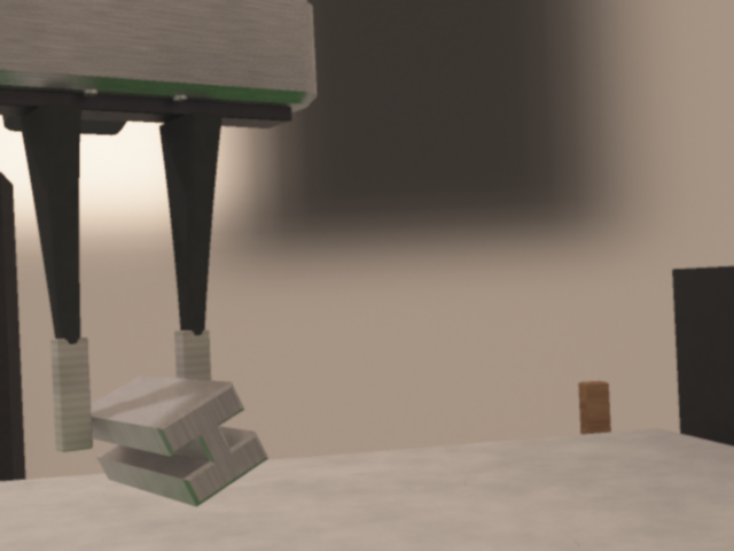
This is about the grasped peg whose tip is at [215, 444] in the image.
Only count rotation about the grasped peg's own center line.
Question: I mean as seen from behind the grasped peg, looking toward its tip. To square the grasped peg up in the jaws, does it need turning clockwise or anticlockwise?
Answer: Anticlockwise
